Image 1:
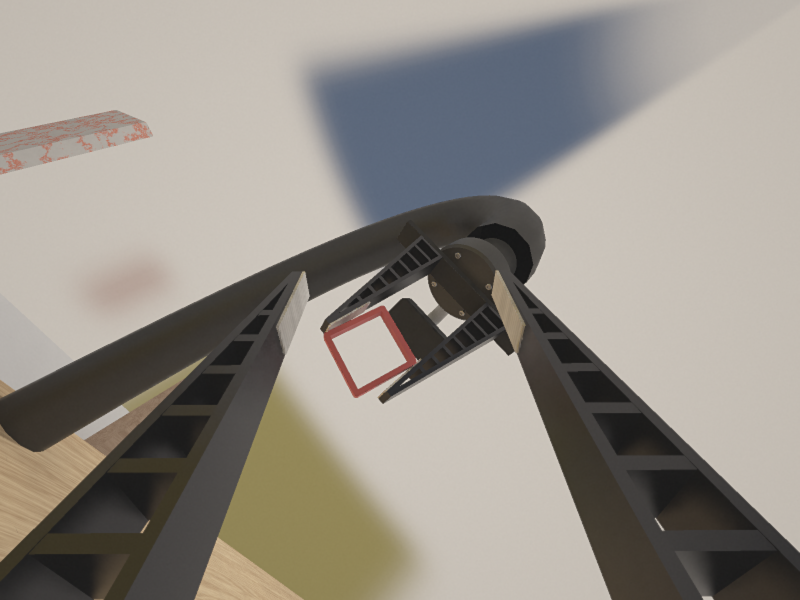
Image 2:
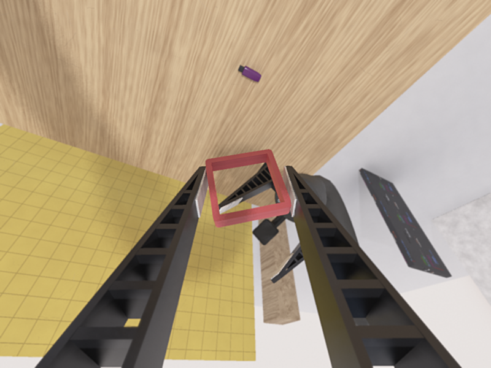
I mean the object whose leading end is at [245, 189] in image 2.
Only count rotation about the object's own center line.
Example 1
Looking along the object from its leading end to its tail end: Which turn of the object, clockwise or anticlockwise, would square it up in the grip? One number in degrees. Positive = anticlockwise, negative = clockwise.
+12
